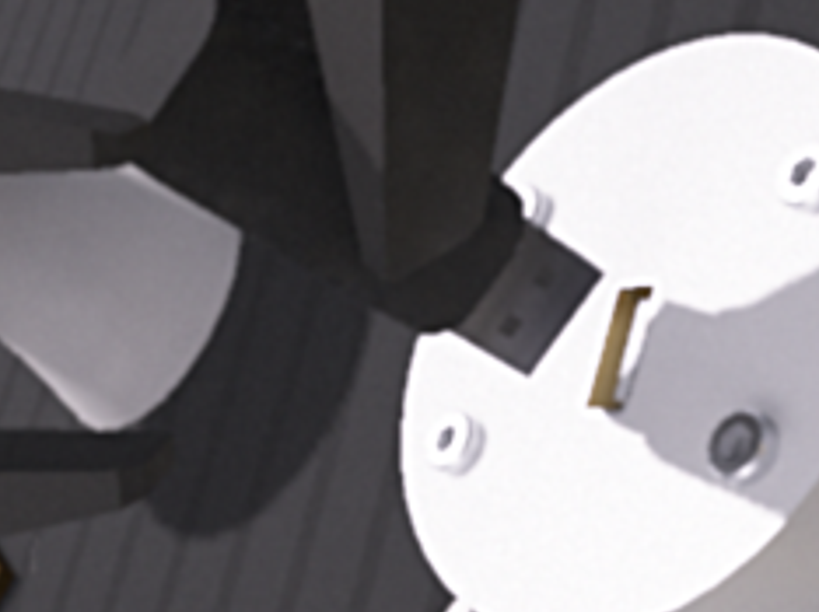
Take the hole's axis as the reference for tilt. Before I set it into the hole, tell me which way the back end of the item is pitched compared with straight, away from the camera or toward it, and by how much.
Toward the camera by 2.6°

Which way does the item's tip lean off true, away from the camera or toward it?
Away

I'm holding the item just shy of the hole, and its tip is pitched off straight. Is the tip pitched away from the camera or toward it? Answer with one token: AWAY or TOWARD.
AWAY

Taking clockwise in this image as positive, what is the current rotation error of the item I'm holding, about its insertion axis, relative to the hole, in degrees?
+29.7°

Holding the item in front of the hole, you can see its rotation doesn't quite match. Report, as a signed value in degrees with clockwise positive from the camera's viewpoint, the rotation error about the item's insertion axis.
+29.7 degrees

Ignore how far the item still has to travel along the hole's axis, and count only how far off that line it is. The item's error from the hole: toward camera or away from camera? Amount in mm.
Away from camera, 1.4 mm.

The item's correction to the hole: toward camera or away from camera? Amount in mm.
Toward camera, 1.4 mm.
